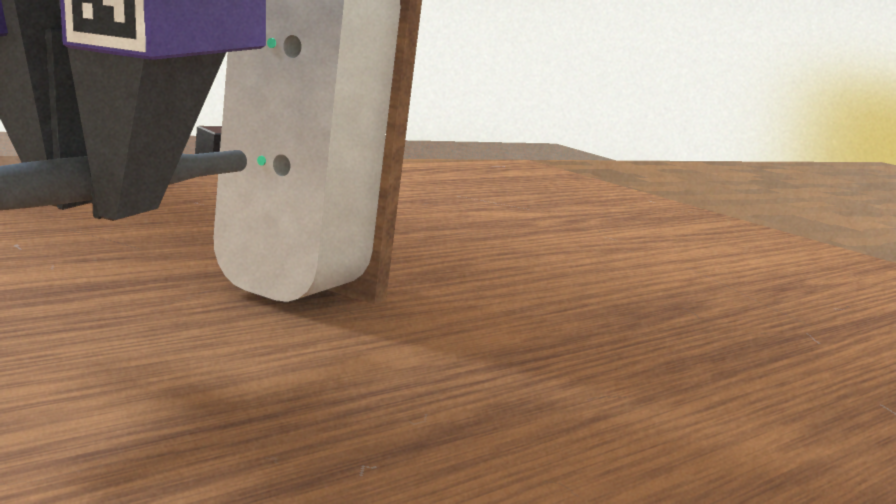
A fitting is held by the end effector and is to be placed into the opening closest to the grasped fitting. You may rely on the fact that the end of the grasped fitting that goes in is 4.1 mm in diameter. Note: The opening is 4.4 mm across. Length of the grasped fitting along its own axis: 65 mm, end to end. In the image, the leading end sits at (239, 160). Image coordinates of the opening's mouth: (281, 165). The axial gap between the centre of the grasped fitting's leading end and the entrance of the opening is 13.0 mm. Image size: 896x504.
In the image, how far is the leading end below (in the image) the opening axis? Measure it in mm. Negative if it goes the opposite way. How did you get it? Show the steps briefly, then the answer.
Leading end at (239, 160), opening at (281, 165)
Gap along the axis ≈ 13.0 mm
Pushed straight in, it lands at (282, 155)
Its miss has a component of 9.6 px up in the image
Scale that way ≈ 5.0 px/mm
Offset = 9.6 / 5.0 = 1.9 mm
Answer: -1.9
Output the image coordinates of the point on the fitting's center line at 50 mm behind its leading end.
(10, 187)
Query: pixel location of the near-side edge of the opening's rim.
(290, 164)
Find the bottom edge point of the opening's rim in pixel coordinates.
(283, 176)
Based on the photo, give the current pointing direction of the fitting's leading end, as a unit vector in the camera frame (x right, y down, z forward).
[0.49, -0.15, 0.86]
